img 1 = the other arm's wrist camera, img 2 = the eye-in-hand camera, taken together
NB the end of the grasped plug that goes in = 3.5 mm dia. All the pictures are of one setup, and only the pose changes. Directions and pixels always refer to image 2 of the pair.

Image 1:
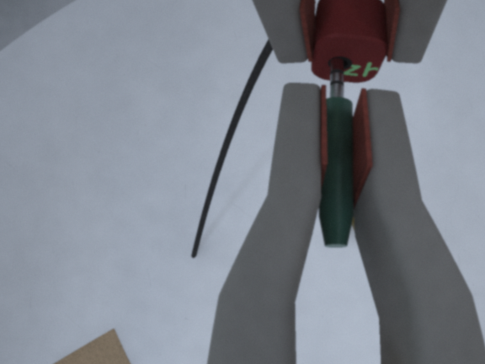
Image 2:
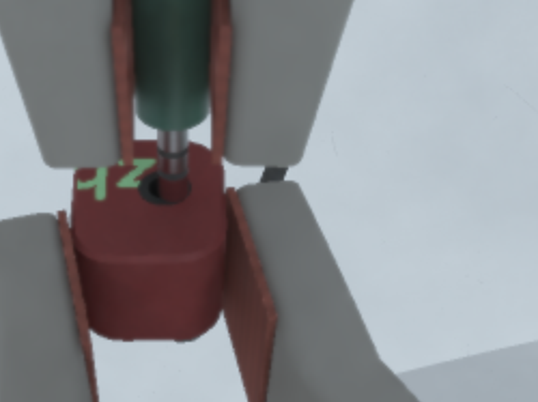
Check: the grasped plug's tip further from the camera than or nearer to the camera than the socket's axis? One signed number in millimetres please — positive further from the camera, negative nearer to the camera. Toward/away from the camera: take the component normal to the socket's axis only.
-1.5
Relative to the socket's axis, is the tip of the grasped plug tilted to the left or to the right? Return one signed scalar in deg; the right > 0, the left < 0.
0
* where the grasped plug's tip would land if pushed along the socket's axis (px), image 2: (173, 195)

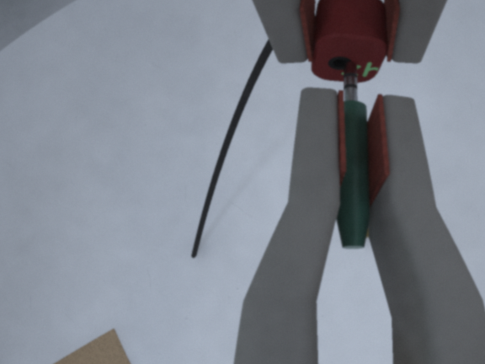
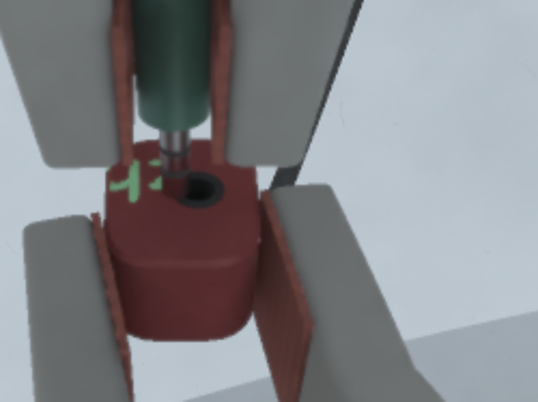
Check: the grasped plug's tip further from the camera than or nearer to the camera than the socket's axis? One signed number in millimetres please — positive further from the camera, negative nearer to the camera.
-0.5
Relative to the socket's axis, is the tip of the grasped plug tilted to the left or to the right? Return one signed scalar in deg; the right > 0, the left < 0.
1
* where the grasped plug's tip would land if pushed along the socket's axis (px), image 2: (176, 192)

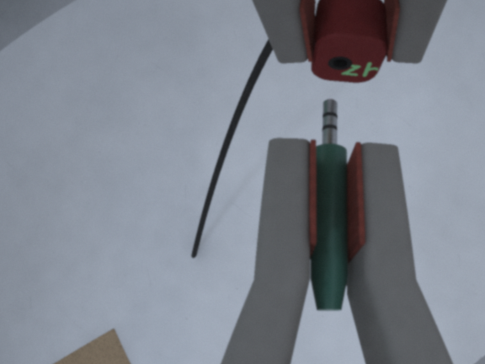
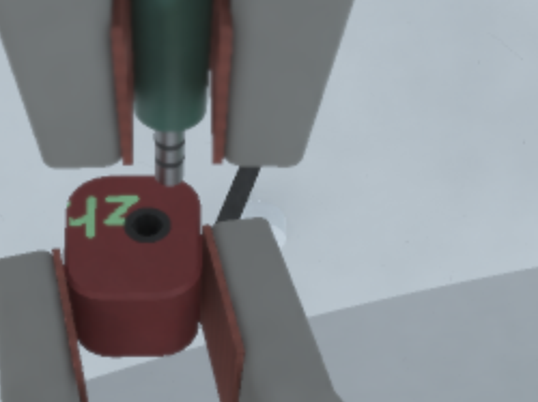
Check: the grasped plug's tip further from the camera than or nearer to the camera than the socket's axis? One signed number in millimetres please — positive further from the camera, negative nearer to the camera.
-3.8
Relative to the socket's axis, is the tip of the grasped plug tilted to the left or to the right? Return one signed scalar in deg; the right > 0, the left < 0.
0
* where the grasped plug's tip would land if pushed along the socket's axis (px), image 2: (169, 246)

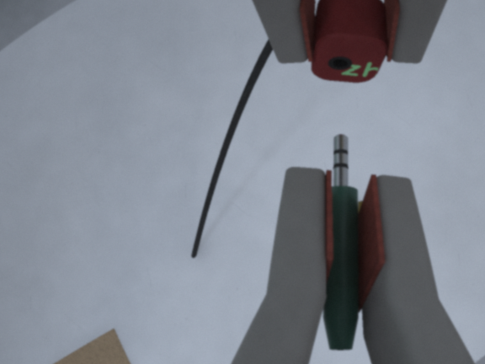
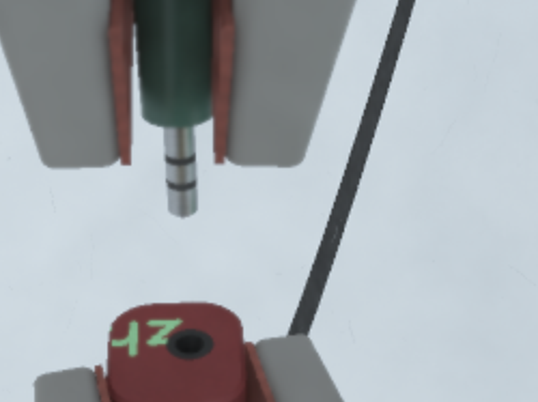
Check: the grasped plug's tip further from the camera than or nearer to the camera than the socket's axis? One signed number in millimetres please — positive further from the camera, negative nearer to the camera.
-2.1
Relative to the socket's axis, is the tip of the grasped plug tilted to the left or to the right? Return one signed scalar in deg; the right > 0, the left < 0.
0
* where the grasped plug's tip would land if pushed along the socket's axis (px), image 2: (190, 354)
